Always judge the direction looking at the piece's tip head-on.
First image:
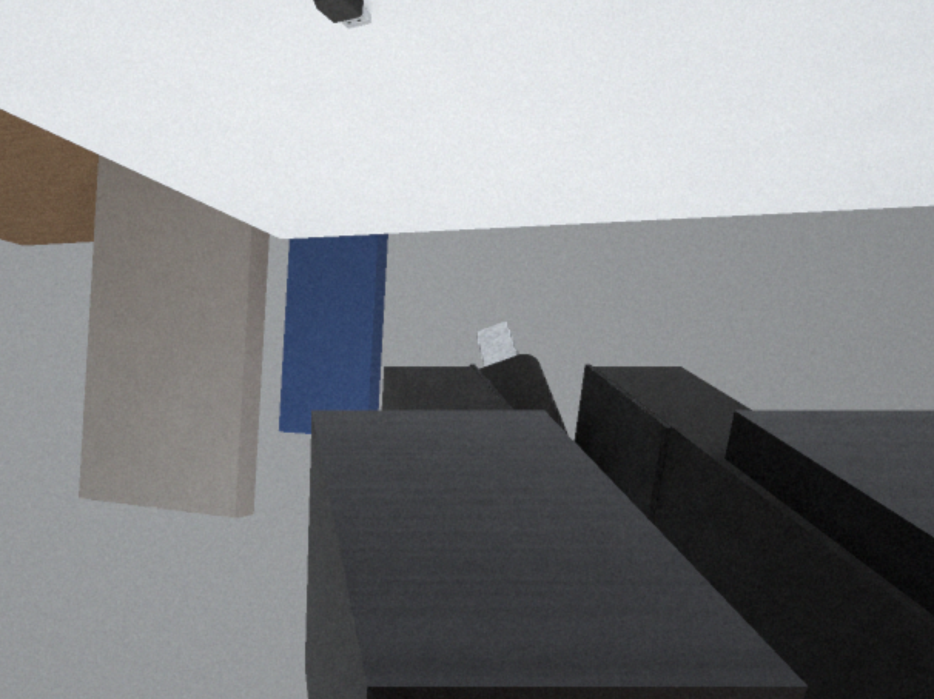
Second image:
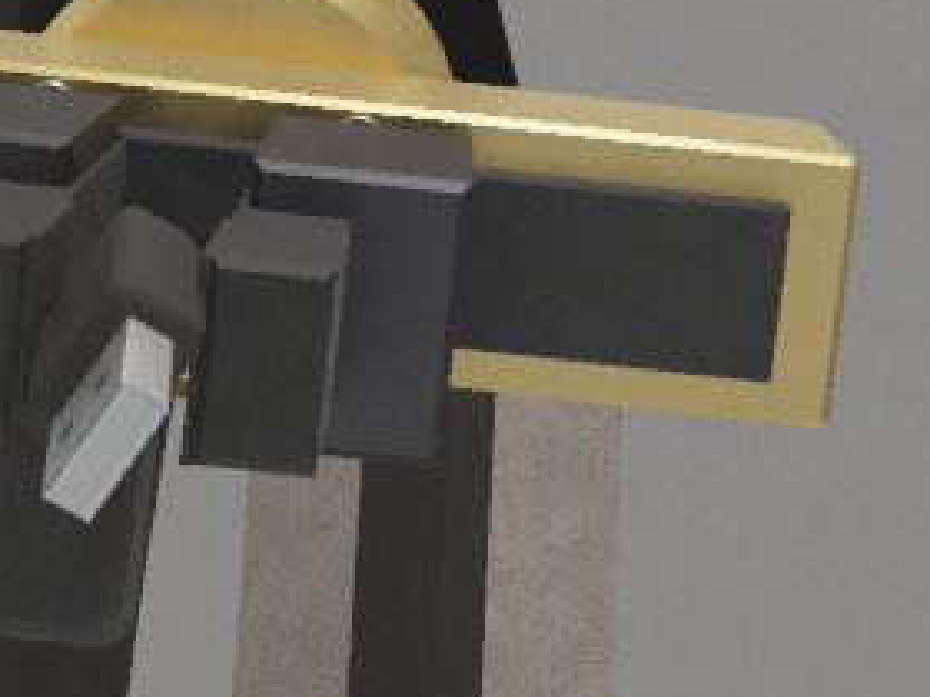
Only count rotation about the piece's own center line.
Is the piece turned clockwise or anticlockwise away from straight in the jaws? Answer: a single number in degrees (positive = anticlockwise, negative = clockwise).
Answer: -28
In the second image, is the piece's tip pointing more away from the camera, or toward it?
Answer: Toward
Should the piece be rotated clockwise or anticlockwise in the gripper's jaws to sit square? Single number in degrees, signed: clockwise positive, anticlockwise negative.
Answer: -28
